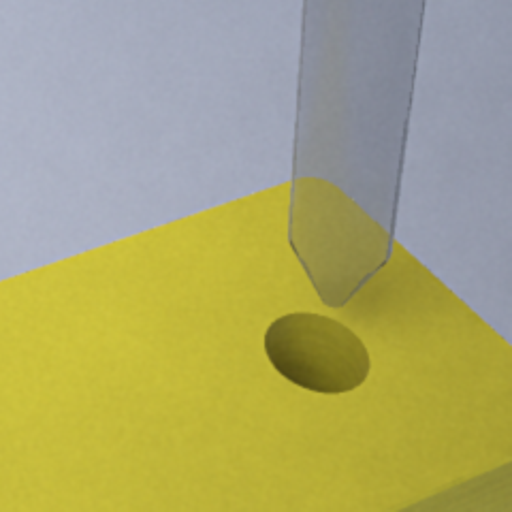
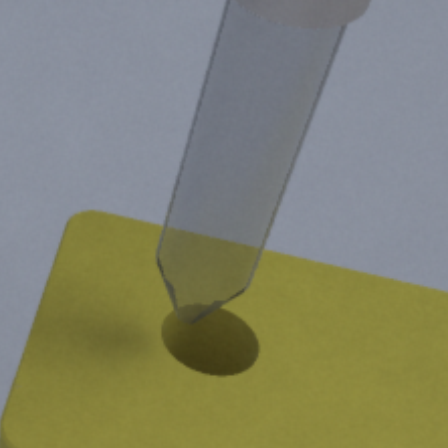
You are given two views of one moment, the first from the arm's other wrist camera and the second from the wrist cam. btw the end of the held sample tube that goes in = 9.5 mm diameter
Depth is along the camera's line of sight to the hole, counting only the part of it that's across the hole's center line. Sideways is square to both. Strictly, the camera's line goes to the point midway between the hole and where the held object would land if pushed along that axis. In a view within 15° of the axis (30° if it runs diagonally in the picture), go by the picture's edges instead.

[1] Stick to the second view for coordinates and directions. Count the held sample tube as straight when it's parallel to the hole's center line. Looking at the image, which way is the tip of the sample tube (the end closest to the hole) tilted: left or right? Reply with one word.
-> left
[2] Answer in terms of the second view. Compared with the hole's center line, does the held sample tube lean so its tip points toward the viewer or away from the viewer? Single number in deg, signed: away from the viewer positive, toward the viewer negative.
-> 4
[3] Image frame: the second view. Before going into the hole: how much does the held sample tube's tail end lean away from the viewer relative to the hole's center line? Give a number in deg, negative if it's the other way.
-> -4
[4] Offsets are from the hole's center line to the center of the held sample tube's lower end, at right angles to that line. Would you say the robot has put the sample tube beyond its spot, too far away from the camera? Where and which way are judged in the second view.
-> No
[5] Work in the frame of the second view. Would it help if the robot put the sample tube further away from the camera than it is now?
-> Yes
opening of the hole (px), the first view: (316, 351)
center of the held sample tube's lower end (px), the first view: (333, 299)
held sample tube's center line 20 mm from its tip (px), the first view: (347, 151)
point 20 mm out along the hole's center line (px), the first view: (349, 215)
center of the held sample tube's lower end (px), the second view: (187, 314)
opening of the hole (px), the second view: (209, 338)
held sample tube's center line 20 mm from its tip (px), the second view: (229, 186)
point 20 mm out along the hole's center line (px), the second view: (241, 205)
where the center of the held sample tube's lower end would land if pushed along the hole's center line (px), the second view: (180, 344)
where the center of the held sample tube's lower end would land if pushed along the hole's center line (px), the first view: (325, 329)
